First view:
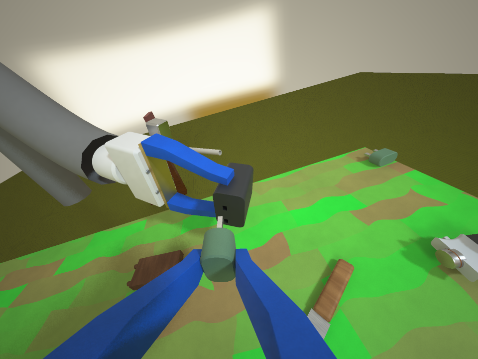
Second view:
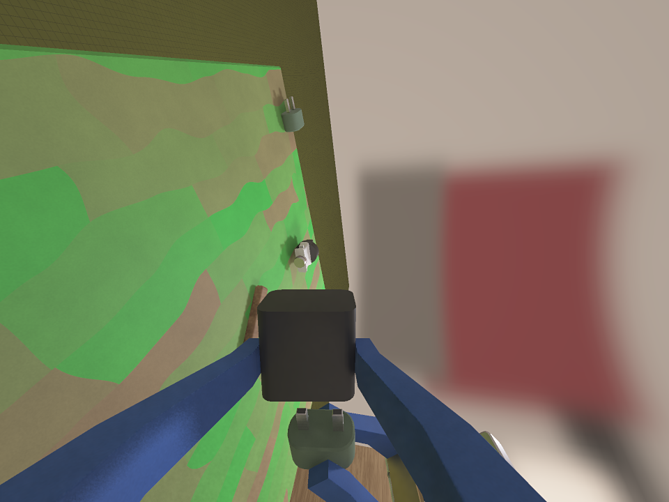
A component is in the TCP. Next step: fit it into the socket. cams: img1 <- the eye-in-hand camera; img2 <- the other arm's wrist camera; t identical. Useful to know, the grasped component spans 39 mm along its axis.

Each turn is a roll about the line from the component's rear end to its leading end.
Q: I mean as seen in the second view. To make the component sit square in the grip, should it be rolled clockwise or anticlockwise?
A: Anticlockwise
